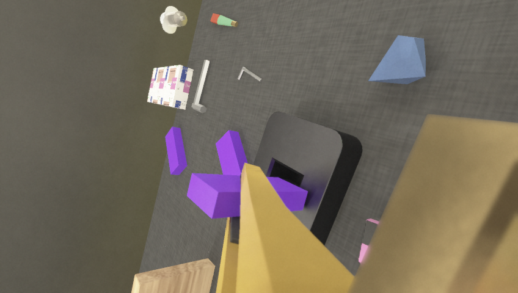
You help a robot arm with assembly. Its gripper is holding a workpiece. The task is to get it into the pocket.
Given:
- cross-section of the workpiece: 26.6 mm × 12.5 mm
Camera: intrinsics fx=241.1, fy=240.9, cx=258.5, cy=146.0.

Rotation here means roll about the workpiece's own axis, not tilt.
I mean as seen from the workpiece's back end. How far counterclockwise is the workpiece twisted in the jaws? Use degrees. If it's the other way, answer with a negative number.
6
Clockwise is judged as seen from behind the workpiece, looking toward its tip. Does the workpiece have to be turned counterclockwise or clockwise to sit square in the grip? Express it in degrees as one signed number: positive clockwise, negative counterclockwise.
6
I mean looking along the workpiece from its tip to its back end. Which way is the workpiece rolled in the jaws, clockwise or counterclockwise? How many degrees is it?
6° clockwise
